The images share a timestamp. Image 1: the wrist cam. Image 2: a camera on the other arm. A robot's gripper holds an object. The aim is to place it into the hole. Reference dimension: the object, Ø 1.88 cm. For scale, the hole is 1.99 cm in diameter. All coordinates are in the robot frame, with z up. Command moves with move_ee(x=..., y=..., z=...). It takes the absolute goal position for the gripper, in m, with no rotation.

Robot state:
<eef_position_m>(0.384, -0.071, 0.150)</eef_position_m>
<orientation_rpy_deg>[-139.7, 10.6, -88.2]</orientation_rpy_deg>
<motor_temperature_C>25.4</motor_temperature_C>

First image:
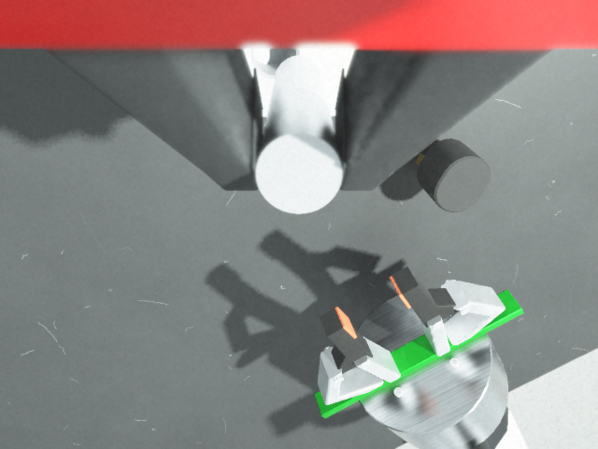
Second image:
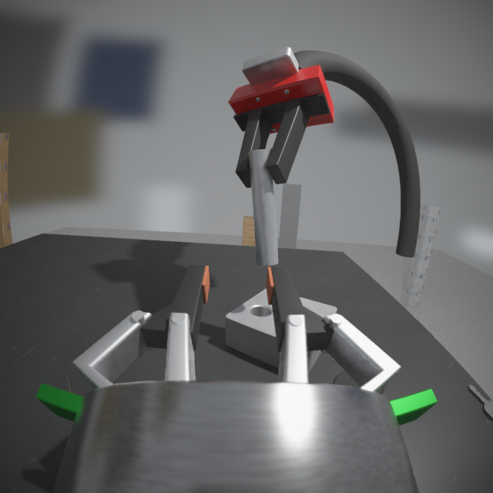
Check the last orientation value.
[-139.7, 10.6, -88.2]
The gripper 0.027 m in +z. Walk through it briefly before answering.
Now at (0.384, -0.071, 0.150)
Move by (0.000, 0.000, 0.027)
x: 0.384 + 0.000 = 0.384
y: -0.071 + 0.000 = -0.071
z: 0.150 + 0.027 = 0.177
Final answer: move_ee(x=0.384, y=-0.071, z=0.177)
